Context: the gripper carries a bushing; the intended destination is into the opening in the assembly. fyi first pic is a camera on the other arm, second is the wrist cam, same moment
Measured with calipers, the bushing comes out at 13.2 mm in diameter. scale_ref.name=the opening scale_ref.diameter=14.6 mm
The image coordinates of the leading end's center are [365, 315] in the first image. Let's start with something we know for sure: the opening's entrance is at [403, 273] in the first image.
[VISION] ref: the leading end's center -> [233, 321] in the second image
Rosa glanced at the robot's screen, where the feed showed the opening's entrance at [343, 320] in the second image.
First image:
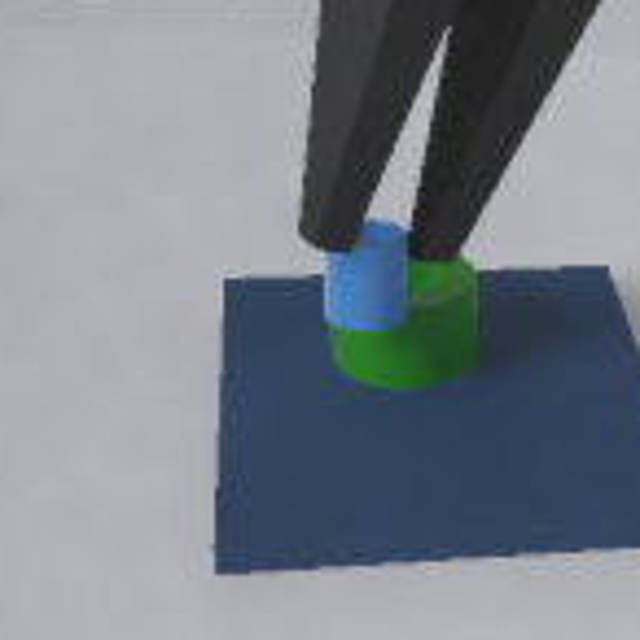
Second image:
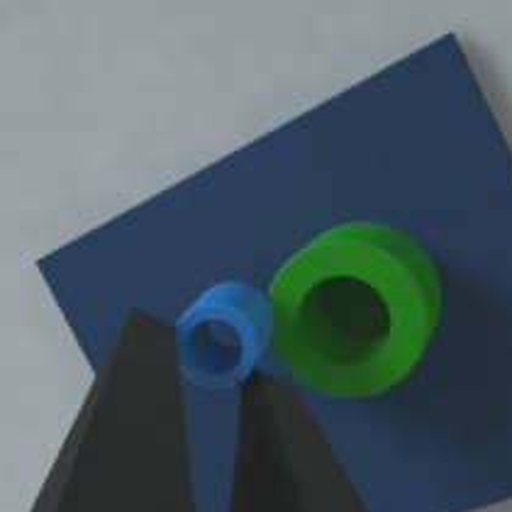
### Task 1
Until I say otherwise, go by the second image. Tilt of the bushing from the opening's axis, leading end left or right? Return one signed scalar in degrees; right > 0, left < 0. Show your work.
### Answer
Leading end at [233, 321]
10 mm back along its center line: [221, 337]
If it were straight, that would be at [212, 338]
The difference has a component of 8.5 px right
At about 6.22 px/mm, that's 8.5 / 6.22 = 1.4 mm
Its tail end leans asin(1.4 / 10) = 8° that way, so its leading end points left
=> -8
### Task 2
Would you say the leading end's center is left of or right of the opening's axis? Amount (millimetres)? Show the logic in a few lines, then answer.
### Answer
Leading end at [233, 321], opening at [343, 320]
Gap along the axis ≈ 1.1 mm
Pushed straight in, it lands at [235, 319]
Its miss has a component of 108.8 px left
Scale that way ≈ 6.11 px/mm
Offset = 108.8 / 6.11 = 17.8 mm
=> 17.8 mm left
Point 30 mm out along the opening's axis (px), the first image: [400, 114]
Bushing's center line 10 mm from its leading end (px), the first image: [366, 259]
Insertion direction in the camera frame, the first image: [-0.06, 0.84, 0.53]
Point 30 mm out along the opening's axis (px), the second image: [293, 382]
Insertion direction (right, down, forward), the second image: [0.37, -0.27, 0.89]
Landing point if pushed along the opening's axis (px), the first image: [366, 321]
